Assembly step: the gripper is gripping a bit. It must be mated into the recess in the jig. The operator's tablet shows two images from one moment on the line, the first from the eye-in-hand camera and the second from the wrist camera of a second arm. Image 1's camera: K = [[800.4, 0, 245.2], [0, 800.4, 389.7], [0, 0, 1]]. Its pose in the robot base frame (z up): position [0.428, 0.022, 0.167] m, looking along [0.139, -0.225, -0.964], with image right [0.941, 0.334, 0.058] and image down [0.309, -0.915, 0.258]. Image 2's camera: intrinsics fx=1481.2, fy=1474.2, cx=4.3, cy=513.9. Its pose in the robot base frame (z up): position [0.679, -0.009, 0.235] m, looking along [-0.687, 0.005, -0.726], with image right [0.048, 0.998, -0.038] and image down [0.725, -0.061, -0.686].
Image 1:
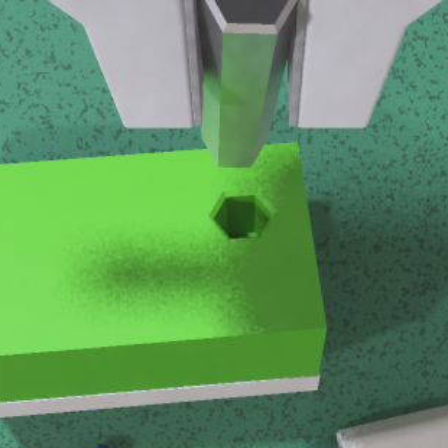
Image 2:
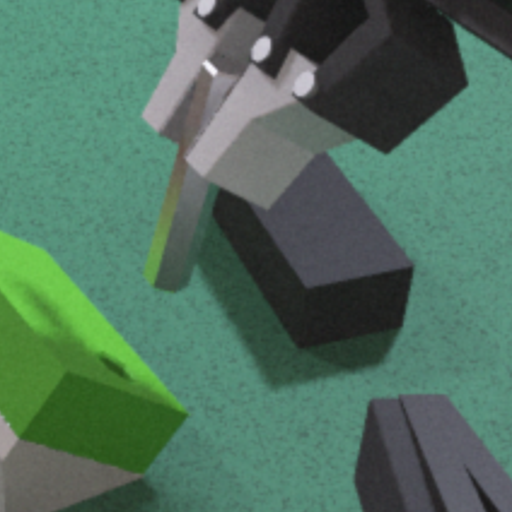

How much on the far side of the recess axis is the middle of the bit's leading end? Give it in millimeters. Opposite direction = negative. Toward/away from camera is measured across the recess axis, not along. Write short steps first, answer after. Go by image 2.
Image 2: tip at [165, 282], recess at [117, 367]
Image 1: tip at [234, 139], recess at [242, 213]
Let g be the gap along the axis, d the offset away from image 2's camera, and s the offset to the right in image 2
s ≈ -2.6 mm
In image 2 it looks 20.2 mm out along the axis: 0.97 g + 0.26 d = 20.2
In image 1 it looks -1.2 mm across the axis (right is positive): -0.74 d + 0.68 s = -1.2
Solving: g = 21.0 mm, d = -0.8 mm
So: -0.8

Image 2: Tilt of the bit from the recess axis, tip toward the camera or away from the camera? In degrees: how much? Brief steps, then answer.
If it were straight, the bit would be seen about 79° from end-on
It's seen about 60° from end-on
Its back end leans 79 - 60 = 19° toward the camera, so its tip points away from the camera
So: Away, 19 degrees

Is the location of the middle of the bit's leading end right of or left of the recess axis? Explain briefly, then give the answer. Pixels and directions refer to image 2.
Tip at [165, 282], recess at [117, 367]
Gap along the axis ≈ 21.1 mm
Pushed straight in, it lands at [107, 360]
Its miss has a component of 11.8 px left
Scale that way ≈ 4.62 px/mm
Offset = 11.8 / 4.62 = 2.6 mm
So: Left

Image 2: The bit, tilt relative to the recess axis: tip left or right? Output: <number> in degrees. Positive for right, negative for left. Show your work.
Tip at [165, 282]
30 mm back along its center line: [202, 154]
If it were straight, that would be at [251, 163]
The difference has a component of 44.1 px left
At about 4.99 px/mm, that's 44.1 / 4.99 = 8.8 mm
Its back end leans asin(8.8 / 30) = 17° that way, so its tip points right
So: 17

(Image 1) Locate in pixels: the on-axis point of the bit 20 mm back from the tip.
[239, 93]

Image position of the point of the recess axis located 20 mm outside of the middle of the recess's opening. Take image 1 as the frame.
[242, 132]

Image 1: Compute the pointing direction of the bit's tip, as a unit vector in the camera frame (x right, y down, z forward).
[-0.04, -0.02, 1.00]

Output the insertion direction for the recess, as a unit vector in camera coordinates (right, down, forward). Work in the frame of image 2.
[-0.55, 0.75, 0.38]

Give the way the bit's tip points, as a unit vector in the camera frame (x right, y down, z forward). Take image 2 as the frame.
[-0.18, 0.75, 0.64]

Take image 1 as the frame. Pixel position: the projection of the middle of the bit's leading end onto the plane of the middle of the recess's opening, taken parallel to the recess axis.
[236, 225]
